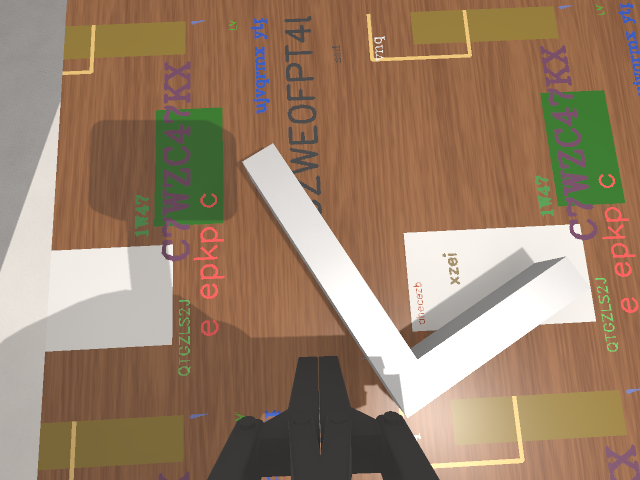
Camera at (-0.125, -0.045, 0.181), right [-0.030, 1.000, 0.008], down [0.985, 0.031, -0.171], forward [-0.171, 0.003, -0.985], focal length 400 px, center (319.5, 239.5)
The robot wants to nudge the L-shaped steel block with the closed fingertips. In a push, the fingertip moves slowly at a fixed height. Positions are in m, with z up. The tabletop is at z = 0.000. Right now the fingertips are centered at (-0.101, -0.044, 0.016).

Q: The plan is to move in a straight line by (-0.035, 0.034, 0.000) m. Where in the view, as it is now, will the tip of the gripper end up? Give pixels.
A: (404, 284)

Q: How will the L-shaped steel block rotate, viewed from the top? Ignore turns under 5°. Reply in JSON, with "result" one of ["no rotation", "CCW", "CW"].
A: {"result": "no rotation"}

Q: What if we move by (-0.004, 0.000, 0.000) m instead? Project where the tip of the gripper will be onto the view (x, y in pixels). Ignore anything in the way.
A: (318, 360)

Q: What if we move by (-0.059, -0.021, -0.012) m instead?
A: (276, 228)
